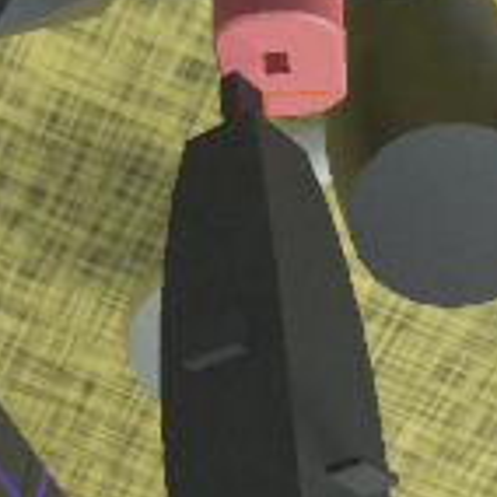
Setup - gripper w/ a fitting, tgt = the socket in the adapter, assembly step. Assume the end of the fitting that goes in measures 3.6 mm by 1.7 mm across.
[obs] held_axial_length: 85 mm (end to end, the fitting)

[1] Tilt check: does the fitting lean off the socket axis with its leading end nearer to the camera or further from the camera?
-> Further
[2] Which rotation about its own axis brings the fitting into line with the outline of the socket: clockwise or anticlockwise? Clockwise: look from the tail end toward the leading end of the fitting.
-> Clockwise
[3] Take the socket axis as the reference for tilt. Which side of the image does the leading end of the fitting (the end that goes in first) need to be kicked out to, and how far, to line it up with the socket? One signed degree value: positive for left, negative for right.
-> -4°
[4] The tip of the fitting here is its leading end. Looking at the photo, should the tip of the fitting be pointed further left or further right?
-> It should be pointed further right.
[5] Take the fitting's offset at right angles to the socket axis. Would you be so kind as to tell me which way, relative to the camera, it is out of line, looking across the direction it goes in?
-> Away from the camera
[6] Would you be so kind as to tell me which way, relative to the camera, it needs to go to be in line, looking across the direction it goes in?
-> Toward the camera
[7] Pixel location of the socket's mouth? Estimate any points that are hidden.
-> (276, 63)
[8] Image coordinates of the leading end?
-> (240, 84)
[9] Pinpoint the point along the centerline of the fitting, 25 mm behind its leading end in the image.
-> (270, 393)
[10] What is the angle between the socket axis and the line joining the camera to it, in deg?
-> 64°
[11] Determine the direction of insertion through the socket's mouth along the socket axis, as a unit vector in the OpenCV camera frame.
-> [0.00, -0.85, 0.52]
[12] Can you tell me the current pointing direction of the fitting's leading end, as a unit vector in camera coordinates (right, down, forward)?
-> [-0.07, -0.72, 0.69]
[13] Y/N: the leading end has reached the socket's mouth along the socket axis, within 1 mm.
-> Yes
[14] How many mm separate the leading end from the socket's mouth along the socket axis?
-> 1 mm
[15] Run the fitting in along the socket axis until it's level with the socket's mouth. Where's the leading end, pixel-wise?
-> (240, 78)
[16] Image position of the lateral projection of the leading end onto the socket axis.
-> (276, 69)
